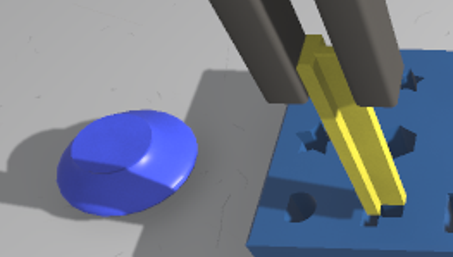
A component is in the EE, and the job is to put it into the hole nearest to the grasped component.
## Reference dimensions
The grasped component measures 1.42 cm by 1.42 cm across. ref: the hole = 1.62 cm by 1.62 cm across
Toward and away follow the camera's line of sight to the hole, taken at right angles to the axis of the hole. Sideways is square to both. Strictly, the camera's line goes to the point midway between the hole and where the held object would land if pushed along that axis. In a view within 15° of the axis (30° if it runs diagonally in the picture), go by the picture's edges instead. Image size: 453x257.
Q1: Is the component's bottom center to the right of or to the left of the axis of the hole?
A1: Right
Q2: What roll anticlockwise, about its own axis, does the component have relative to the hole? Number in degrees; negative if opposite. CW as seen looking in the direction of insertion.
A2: 0
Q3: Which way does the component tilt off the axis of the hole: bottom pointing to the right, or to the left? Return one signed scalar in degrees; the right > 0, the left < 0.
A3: +1
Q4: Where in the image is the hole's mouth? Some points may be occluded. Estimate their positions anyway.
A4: (383, 210)
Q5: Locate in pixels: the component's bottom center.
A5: (388, 201)
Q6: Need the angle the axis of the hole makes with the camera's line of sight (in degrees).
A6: 37 degrees
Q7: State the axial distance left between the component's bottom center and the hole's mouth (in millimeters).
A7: 6.2 mm
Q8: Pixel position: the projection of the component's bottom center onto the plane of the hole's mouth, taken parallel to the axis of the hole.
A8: (391, 210)
